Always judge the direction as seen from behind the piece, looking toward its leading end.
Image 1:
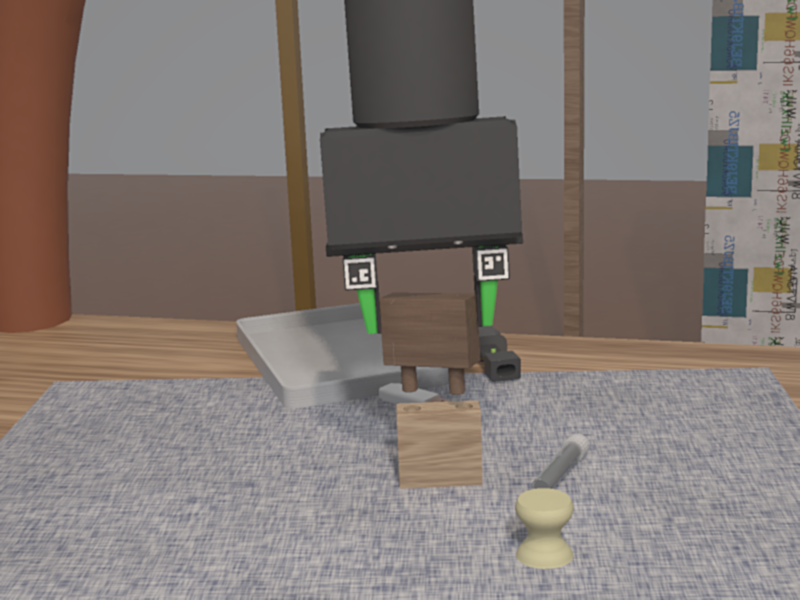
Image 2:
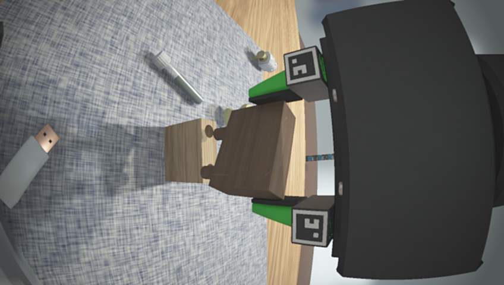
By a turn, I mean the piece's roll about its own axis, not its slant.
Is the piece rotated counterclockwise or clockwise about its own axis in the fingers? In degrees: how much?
clockwise, 25°
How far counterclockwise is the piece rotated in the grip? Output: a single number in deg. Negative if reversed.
-25
